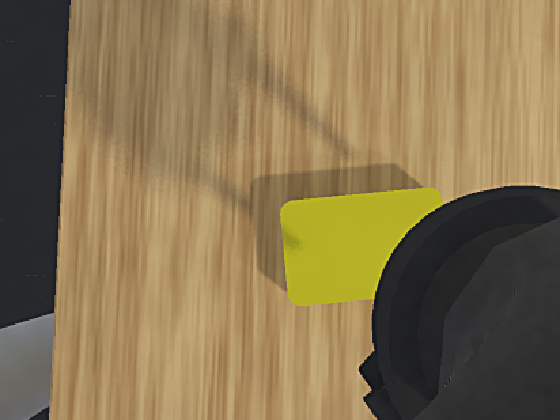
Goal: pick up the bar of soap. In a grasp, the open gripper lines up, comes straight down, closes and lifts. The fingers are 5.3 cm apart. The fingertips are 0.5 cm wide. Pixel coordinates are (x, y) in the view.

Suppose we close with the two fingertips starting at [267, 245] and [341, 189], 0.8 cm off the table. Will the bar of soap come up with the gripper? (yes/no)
no
